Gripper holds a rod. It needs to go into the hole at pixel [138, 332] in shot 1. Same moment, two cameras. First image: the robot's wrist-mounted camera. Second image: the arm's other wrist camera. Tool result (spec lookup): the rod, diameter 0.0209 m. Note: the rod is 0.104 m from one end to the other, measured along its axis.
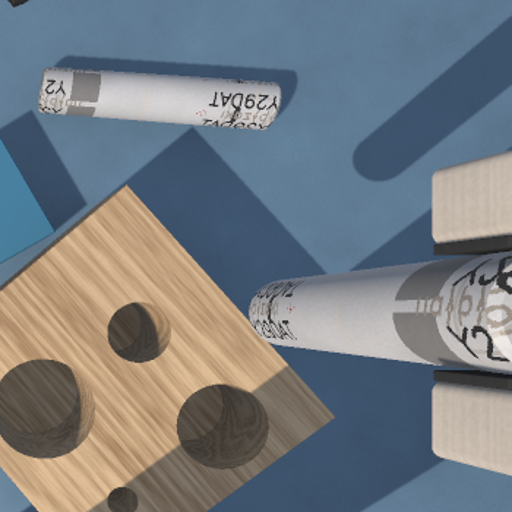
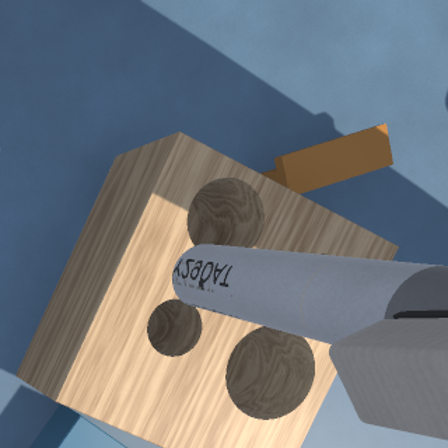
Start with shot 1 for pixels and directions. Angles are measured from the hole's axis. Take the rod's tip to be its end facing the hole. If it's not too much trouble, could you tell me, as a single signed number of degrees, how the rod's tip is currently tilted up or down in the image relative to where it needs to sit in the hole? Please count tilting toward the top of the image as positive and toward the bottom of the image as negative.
-1.9°
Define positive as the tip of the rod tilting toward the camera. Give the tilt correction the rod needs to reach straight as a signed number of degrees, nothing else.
4.7
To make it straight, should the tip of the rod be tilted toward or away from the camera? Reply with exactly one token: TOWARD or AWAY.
TOWARD
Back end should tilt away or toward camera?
away
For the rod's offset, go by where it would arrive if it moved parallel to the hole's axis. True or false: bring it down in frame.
True
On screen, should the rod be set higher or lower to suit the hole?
lower
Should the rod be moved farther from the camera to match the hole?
No
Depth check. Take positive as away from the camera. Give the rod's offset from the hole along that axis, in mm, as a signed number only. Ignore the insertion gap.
+28.6
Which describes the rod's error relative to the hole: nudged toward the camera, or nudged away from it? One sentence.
It's nudged away from the camera.
